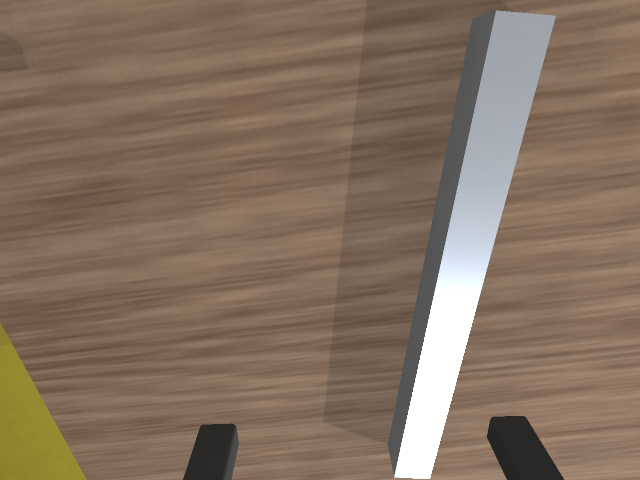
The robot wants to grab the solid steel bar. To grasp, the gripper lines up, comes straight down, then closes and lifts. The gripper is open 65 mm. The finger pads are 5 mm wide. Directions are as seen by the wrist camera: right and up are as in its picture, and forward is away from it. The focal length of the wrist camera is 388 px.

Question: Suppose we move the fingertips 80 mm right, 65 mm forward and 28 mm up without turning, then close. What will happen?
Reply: A finger hits the solid steel bar on the way in.

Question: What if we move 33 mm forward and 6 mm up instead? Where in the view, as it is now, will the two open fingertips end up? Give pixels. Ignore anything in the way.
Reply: (258, 367) and (446, 362)
